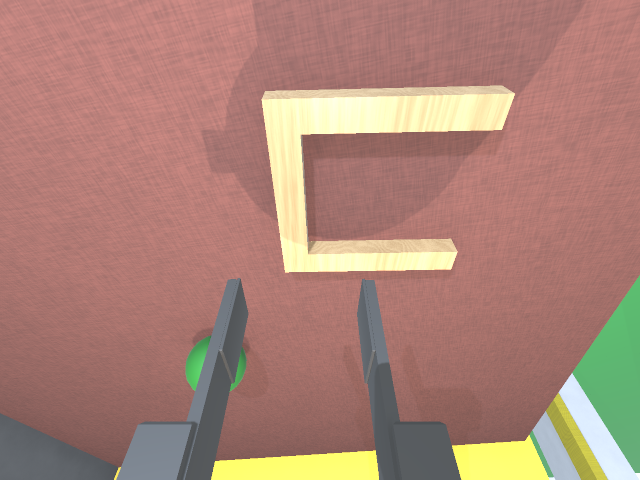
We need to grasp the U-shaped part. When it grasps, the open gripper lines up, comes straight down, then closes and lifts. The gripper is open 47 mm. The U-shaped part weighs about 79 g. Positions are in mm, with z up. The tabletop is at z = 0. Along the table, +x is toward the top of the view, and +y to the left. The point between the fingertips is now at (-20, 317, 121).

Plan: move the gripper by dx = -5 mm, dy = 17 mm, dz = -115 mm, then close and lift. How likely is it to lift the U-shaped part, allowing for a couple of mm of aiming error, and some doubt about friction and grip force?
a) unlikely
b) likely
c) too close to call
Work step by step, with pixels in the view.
Open fingertips: (251, 171) and (318, 171)
Their height above the table: 5 mm
Way in: clear.
The fingers overlap it by 11 mm from their tips.
Width at the pads: 21 mm
Once gripped, the pads press on it head-on.
Weight: about 79 g
Center of mass: (352, 196), 48 mm horizontally from the middle of where it's gripped
The pads can hold that.
Answer: b

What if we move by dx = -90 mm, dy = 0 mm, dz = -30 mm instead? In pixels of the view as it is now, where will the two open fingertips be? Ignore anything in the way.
(273, 347) and (343, 347)

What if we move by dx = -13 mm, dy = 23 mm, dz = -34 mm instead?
(216, 260) and (307, 261)

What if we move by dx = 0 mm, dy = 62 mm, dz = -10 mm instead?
(106, 279) and (215, 279)

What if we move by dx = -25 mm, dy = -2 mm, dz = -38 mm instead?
(267, 271) and (352, 272)

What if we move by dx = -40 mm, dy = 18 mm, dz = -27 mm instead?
(232, 303) and (316, 304)

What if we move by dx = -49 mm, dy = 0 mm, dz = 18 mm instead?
(254, 394) and (354, 394)

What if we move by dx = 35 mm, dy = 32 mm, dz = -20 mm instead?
(157, 198) and (279, 199)

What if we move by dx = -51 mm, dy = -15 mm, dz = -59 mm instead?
(295, 275) and (366, 275)
